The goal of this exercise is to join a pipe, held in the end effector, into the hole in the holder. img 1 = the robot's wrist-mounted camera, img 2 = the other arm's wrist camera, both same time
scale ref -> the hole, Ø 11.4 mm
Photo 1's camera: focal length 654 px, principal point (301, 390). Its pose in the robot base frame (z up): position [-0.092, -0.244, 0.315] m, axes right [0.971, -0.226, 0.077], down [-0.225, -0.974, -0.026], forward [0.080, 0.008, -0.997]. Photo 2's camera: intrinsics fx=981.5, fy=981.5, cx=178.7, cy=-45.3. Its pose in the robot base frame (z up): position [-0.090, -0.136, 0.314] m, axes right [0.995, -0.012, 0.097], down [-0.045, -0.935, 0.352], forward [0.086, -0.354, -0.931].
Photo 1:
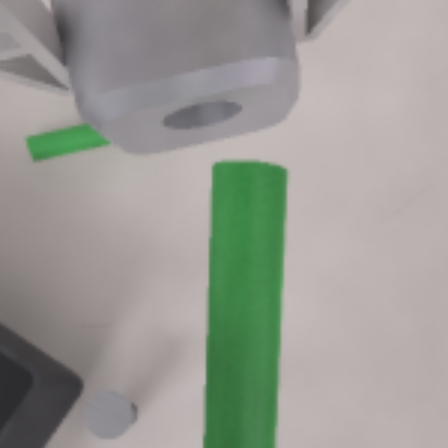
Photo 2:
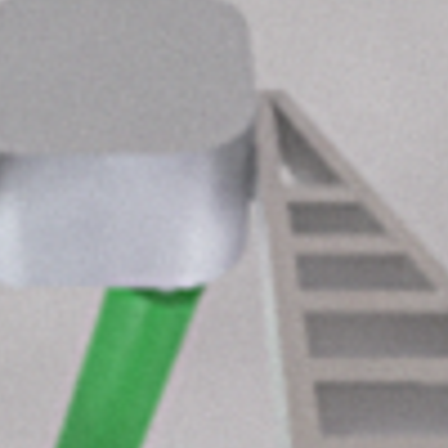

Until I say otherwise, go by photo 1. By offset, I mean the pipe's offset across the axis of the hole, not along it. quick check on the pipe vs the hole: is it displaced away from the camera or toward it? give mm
away from the camera, 1.2 mm
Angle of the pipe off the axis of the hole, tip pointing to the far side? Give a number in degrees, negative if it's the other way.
+1.2
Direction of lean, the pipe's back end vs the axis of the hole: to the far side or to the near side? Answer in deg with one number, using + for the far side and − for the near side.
-1.2
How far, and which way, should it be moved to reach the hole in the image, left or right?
5.0 mm left
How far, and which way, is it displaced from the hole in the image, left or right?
5.0 mm right
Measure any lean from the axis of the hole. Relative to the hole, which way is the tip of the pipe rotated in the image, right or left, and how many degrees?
Right, 15.0 degrees
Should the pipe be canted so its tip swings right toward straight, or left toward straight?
Left
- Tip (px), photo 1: (250, 169)
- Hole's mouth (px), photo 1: (202, 115)
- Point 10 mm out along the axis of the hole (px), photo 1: (218, 187)
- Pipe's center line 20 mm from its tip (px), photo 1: (245, 308)
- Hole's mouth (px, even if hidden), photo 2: (115, 225)
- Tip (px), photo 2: (161, 268)
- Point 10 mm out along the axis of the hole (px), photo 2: (118, 288)
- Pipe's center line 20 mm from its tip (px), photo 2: (121, 381)
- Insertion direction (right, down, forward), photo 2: [0.00, -0.87, -0.50]
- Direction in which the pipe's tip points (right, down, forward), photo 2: [0.26, -0.85, -0.45]
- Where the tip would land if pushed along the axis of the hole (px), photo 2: (161, 216)
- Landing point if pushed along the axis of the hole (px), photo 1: (237, 110)
